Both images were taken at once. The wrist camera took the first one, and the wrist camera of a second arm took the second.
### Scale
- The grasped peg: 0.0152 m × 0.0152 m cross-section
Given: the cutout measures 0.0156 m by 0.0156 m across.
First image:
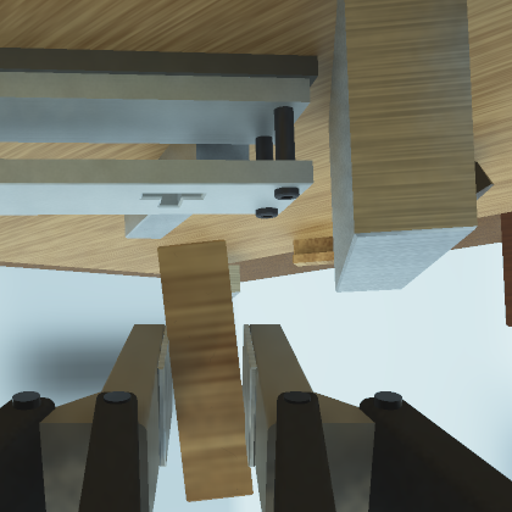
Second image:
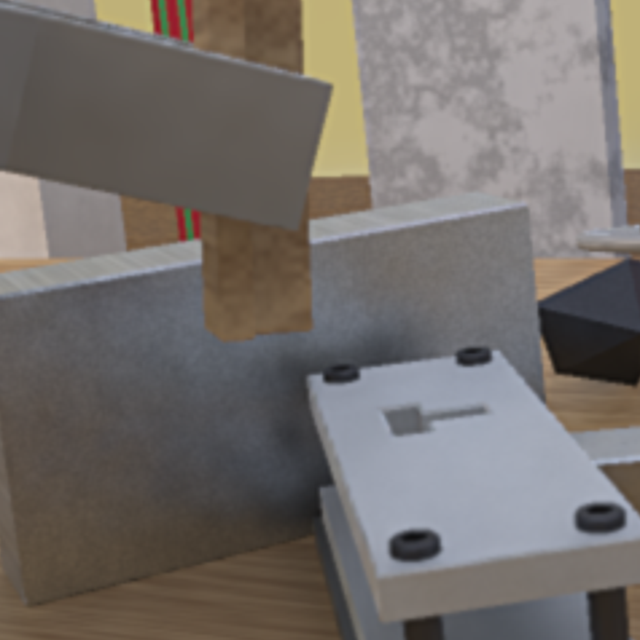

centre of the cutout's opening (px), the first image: (171, 201)
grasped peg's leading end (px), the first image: (191, 245)
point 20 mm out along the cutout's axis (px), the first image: (173, 275)
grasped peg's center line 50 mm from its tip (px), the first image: (215, 458)
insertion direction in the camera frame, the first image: [-0.03, -1.00, 0.03]
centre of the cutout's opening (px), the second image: (437, 414)
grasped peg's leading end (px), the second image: (261, 332)
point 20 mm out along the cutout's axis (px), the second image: (424, 290)
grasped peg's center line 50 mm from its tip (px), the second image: (249, 7)
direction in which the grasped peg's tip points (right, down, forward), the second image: [0.03, 1.00, 0.07]
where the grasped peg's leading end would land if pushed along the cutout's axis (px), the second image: (273, 433)
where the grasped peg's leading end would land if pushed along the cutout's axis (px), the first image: (189, 175)

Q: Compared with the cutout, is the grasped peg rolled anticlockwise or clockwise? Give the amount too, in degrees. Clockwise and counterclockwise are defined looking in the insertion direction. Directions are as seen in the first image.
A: anticlockwise, 8°

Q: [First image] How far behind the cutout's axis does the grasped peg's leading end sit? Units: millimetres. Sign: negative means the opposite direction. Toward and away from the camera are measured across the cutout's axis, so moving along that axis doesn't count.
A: -25

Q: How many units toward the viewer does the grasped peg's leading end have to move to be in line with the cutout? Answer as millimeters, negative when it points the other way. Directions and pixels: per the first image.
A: -25

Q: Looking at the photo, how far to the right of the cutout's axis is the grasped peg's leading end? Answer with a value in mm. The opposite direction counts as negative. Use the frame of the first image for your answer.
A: 5

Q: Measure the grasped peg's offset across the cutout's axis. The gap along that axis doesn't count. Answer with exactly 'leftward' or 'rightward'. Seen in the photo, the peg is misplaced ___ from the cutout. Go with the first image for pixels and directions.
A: rightward

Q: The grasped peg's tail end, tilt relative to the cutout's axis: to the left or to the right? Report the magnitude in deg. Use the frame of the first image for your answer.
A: right, 5°

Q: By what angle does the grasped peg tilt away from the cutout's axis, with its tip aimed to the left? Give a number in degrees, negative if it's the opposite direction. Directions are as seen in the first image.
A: 5

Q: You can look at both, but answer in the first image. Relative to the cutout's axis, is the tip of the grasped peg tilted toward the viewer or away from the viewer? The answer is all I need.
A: toward
